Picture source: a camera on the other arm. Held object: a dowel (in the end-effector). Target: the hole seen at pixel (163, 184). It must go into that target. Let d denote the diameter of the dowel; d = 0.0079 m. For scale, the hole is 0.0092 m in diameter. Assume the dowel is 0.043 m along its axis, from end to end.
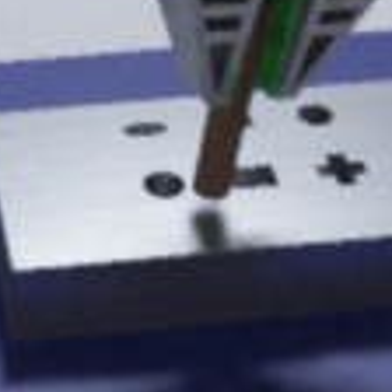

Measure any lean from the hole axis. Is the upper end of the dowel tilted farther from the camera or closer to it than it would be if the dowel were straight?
farther

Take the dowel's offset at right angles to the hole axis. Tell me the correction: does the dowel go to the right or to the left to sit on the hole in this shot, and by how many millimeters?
To the left, 9.4 millimeters

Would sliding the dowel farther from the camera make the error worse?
No

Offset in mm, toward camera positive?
5.7 mm

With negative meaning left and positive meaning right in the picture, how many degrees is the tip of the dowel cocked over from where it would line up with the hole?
-5°
